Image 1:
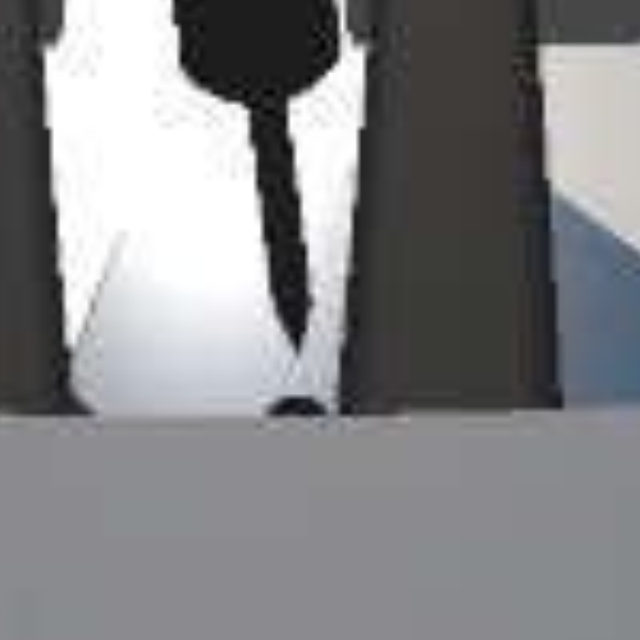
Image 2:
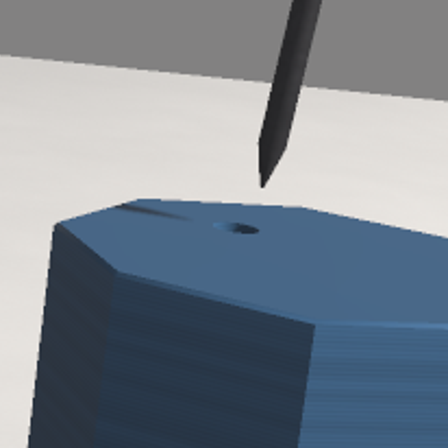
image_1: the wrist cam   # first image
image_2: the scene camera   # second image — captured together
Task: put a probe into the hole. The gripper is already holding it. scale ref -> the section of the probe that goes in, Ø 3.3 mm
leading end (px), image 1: x=298, y=352
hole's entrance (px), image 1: x=297, y=417
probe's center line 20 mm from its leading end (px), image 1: x=272, y=144
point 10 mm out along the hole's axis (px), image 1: x=300, y=325
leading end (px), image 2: x=261, y=187
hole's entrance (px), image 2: x=236, y=227
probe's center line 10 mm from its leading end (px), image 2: x=282, y=101
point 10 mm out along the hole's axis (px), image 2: x=247, y=141
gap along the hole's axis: 5.1 mm
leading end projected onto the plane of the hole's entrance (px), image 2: x=256, y=231
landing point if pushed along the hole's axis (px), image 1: x=296, y=398
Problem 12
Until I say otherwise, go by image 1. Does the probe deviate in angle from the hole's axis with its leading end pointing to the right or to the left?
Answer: right
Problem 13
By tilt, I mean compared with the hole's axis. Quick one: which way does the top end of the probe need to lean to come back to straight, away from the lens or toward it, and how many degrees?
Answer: Toward the lens, 4°
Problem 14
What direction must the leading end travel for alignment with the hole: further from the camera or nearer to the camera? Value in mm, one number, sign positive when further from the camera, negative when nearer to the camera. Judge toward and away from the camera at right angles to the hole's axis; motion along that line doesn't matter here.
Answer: -2.3
